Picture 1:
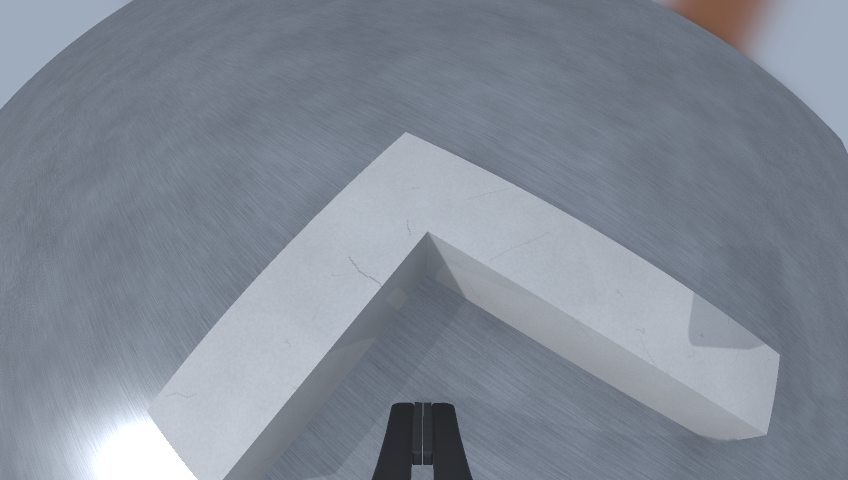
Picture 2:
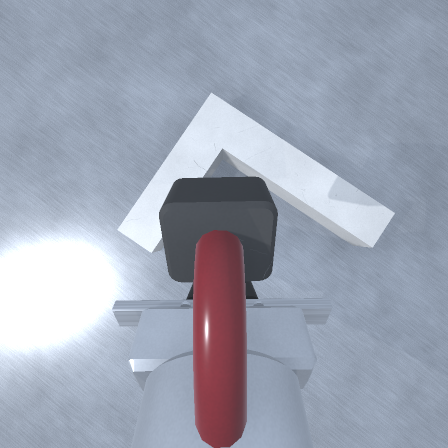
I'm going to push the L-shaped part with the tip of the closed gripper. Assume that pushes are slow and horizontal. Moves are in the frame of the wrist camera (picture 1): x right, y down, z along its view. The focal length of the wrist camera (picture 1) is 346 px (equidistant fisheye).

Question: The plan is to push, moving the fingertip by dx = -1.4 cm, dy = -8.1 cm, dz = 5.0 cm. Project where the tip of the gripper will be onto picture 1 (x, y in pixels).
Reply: (388, 156)

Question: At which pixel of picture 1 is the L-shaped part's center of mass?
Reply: (488, 318)

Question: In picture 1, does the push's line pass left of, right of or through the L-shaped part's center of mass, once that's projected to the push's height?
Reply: Left of it

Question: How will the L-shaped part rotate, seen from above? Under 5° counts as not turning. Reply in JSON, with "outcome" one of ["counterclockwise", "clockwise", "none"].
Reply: {"outcome": "clockwise"}

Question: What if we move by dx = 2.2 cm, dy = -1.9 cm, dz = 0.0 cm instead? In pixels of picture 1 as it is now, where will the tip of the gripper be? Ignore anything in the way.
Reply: (505, 341)
